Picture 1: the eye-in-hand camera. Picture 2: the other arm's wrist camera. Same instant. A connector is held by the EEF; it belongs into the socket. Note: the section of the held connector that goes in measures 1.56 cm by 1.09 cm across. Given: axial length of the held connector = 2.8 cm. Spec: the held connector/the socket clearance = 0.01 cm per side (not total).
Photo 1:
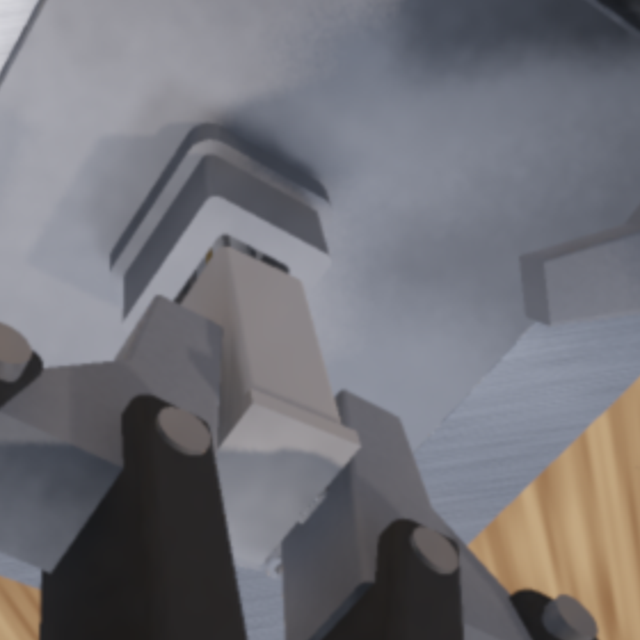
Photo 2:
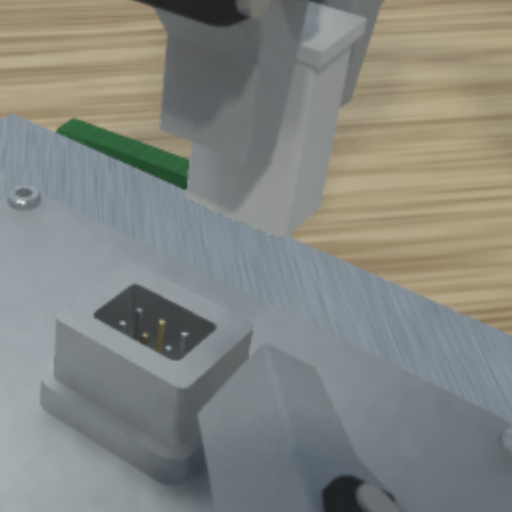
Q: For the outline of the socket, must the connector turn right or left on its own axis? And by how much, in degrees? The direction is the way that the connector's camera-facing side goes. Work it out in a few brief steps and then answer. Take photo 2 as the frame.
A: Across its tip, its midline runs from (204, 182) to (303, 223)
Matched to the socket, that would run from (205, 181) to (303, 224)
So it's rolled about 2° right
So: Left, 2°

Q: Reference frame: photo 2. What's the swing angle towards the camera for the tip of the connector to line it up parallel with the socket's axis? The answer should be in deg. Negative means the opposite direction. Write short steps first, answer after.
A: If it were straight, the connector would be seen about 58° from end-on
It's seen about 56° from end-on
Its rear end leans 58 - 56 = 2° towards the camera, so its tip points away from the camera
So: 2

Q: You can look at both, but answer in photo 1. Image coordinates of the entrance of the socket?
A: (225, 294)

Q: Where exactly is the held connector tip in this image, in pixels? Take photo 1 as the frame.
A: (227, 314)

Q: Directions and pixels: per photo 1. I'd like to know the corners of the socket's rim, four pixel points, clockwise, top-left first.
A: (221, 231), (293, 268), (229, 352), (159, 319)

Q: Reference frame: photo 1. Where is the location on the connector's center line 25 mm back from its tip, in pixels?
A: (253, 469)

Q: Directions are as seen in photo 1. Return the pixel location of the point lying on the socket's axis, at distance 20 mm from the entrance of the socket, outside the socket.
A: (236, 386)

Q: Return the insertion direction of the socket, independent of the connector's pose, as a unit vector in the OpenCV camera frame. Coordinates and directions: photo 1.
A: [-0.08, -0.60, 0.80]

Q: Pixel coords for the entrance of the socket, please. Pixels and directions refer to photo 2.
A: (154, 320)

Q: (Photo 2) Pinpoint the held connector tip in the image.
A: (252, 202)

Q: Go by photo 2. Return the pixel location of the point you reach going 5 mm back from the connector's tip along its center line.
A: (257, 171)

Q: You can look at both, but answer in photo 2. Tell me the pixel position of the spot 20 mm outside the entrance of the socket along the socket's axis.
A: (166, 209)

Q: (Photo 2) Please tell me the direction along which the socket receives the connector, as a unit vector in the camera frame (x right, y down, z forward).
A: [-0.02, 0.81, 0.58]

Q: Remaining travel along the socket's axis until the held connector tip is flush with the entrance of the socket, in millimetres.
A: 21.8 mm

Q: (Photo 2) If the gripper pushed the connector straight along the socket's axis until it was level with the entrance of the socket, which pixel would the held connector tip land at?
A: (232, 324)

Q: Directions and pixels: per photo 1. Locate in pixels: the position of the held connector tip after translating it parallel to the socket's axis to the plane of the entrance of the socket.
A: (216, 218)

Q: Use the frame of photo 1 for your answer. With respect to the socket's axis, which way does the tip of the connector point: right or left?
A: Left
